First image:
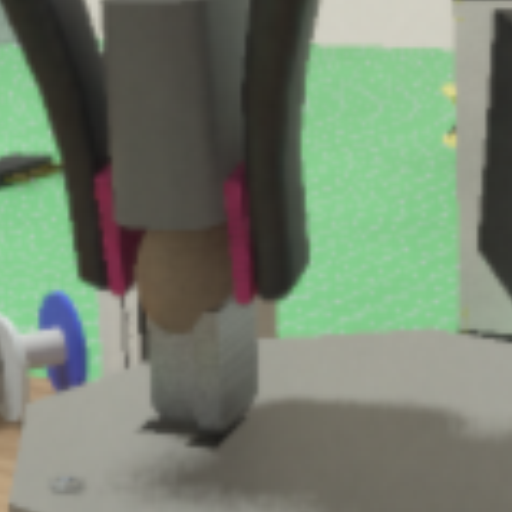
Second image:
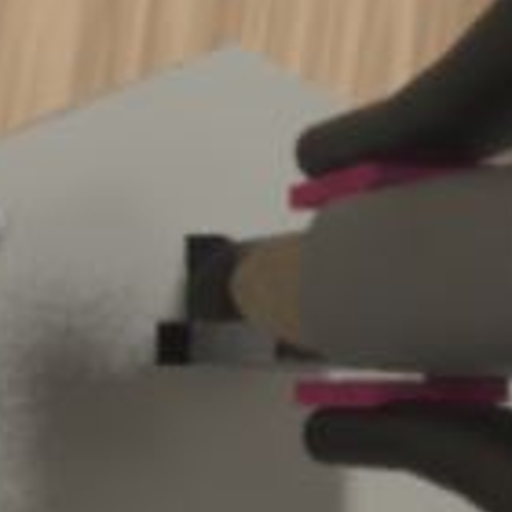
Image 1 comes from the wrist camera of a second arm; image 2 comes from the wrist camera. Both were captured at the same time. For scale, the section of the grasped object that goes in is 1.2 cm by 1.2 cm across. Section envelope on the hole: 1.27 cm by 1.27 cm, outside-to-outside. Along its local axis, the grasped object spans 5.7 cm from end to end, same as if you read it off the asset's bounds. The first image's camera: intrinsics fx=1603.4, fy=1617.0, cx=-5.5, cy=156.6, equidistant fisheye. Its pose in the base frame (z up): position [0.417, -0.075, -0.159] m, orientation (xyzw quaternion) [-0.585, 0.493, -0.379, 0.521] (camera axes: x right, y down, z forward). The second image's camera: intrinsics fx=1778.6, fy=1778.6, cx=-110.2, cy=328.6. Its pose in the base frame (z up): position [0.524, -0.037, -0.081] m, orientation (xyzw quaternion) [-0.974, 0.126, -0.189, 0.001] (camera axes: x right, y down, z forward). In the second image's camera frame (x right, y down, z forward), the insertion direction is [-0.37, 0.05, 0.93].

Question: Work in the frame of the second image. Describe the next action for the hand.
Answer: Tilt the grasped object's tail end 2.8° away from the viewer, pivoting on its tip. Roll it 5.0° anticlockwise, as seen from its tail end. Shift the grasped object 1.0 mm toward the top of the picture and 2.7 mm toward the viewer. Then push it straight in.
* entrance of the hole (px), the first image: (188, 428)
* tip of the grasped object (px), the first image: (200, 418)
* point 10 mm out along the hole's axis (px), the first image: (185, 355)
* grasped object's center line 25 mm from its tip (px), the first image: (191, 237)
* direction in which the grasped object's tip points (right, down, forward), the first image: [0.08, 0.97, 0.22]
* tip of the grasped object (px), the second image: (238, 306)
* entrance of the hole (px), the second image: (210, 299)
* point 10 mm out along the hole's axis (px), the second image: (268, 292)
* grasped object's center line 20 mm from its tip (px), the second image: (354, 295)
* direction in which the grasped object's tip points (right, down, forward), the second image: [-0.32, 0.04, 0.95]
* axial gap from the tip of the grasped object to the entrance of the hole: 0.5 mm
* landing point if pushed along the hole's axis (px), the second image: (235, 307)
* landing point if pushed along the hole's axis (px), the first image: (200, 421)
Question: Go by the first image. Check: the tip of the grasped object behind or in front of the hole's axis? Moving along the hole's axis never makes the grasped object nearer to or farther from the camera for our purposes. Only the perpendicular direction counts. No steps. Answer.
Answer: behind
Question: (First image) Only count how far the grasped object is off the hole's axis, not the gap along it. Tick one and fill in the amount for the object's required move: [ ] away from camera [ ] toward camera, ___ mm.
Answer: Toward camera, 2.3 mm
